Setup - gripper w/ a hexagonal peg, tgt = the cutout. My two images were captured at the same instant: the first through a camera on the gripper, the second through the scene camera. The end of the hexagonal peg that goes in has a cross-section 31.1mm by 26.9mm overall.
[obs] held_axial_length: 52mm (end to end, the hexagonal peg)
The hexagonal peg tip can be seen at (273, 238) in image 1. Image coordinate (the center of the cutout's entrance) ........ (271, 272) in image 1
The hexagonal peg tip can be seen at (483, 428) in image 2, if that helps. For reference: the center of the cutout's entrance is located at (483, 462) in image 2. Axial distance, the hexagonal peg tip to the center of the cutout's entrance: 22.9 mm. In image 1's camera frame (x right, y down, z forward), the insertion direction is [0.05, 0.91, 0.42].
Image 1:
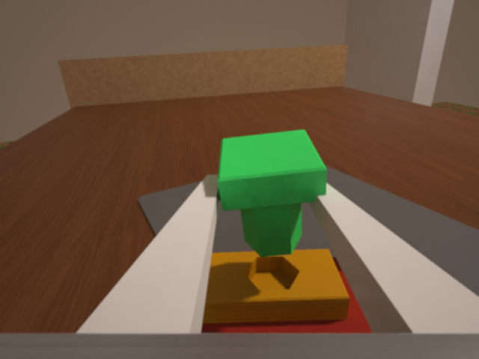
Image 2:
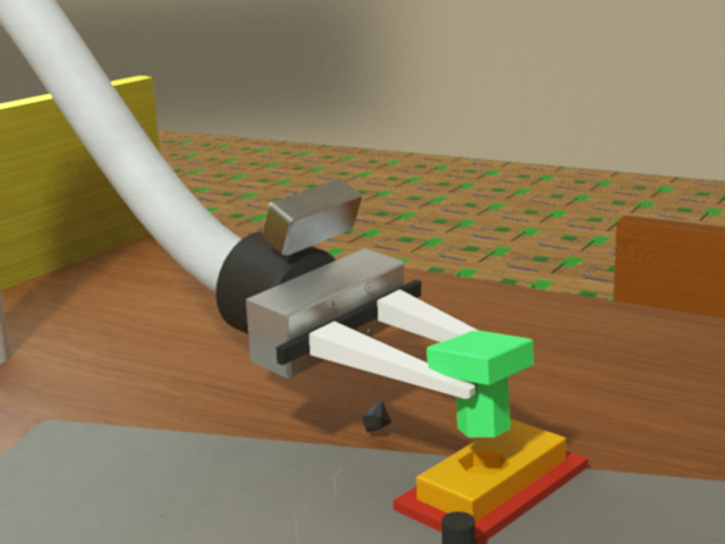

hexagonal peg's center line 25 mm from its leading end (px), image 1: (270, 200)
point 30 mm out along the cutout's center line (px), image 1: (271, 227)
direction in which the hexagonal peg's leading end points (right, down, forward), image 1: [0.12, 0.85, 0.51]
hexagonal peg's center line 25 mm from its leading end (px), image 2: (481, 388)
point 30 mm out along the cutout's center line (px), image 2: (483, 416)
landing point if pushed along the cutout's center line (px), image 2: (484, 463)
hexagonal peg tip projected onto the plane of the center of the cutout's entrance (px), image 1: (273, 271)
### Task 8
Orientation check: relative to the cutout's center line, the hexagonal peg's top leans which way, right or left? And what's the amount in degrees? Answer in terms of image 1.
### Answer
3° left
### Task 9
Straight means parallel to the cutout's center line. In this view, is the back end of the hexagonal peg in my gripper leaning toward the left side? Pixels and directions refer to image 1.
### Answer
Yes
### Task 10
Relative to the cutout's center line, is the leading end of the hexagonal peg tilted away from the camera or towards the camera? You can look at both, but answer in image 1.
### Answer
away
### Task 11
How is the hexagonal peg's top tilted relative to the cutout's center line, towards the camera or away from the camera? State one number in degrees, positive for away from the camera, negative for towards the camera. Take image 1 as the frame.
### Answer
-6
